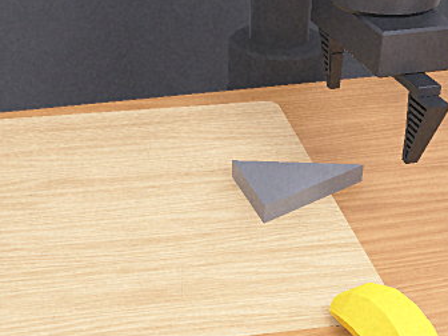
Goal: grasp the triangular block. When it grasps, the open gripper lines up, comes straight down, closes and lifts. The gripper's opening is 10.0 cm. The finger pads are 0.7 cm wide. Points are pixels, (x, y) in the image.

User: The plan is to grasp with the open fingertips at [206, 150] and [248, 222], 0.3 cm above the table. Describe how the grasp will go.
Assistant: The fingers miss it, and close on air.
